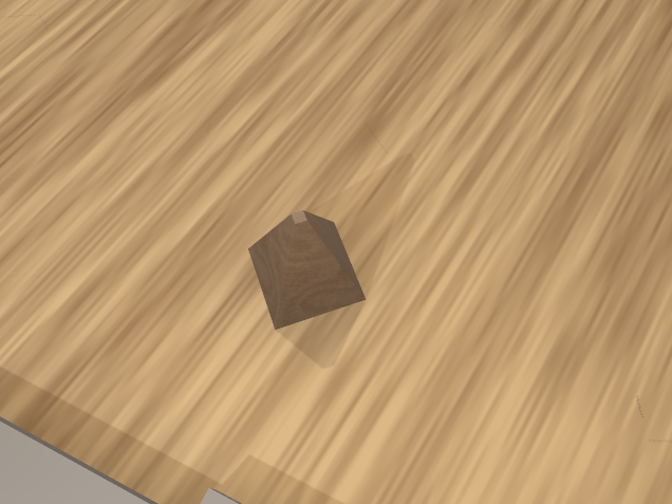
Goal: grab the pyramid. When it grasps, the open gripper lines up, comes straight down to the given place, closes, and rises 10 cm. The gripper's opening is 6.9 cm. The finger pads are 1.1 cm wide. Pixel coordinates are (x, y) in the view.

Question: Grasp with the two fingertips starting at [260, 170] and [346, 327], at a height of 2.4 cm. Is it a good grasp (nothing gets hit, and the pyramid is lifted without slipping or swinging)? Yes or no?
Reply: Yes
